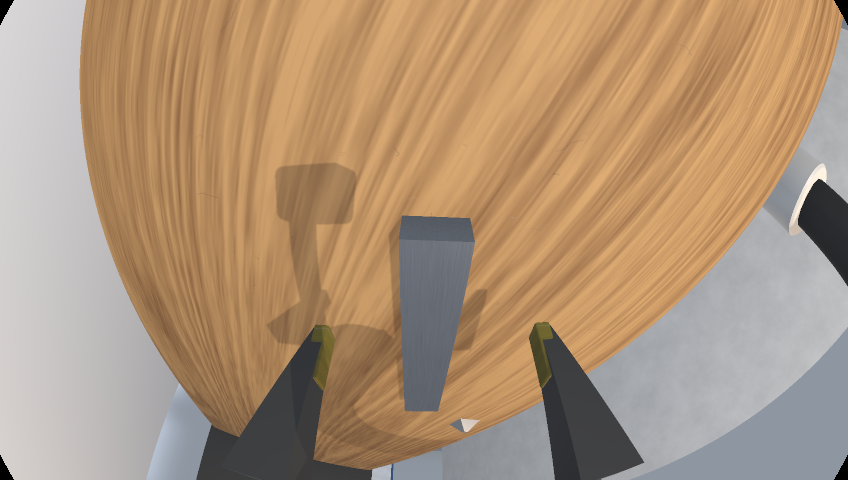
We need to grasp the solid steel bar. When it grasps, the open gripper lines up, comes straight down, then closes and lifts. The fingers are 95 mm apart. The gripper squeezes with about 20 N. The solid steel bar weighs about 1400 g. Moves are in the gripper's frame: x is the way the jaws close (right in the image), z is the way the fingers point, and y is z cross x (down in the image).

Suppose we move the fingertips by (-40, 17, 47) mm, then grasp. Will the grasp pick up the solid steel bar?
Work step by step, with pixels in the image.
Open fingertips: (298, 285) and (443, 286)
Their height above the table: 7 mm
Way in: a finger hits the solid steel bar at (456, 308).
Answer: No

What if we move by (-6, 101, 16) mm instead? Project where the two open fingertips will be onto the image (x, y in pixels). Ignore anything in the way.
(364, 386) and (486, 386)

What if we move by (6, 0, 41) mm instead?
(358, 273) and (525, 271)

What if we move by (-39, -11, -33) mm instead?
(232, 370) and (456, 389)
